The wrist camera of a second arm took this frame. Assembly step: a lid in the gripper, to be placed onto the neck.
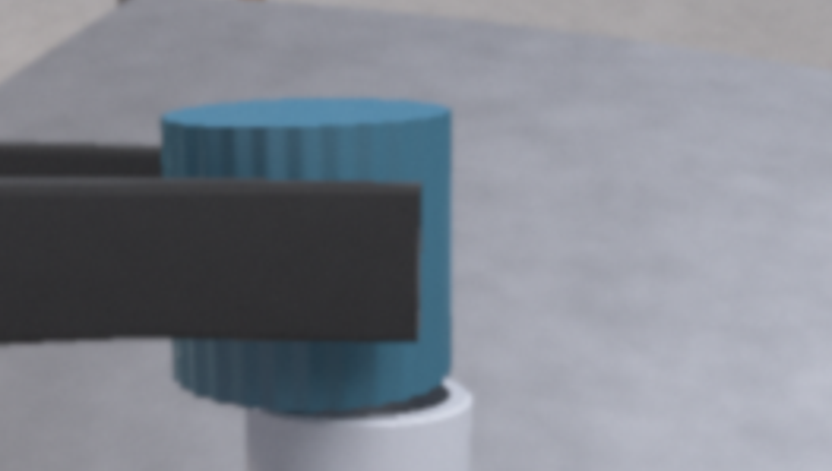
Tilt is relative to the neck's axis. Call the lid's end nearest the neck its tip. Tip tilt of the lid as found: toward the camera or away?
As found, the tip is tilted 3° away from the camera.

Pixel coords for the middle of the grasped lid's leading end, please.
(312, 369)

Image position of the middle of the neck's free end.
(358, 391)

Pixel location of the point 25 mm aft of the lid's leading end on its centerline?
(306, 140)

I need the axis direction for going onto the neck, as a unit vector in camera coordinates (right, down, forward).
[0.00, 0.95, 0.31]

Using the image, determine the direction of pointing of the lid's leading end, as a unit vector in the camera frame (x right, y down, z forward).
[0.03, 0.94, 0.35]

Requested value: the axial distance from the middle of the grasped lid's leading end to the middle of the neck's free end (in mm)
2.3 mm

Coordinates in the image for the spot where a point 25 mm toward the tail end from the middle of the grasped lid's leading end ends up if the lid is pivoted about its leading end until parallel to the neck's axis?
(312, 139)

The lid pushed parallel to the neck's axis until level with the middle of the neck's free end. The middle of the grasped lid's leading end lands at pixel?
(312, 389)

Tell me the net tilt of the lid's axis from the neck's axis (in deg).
3°
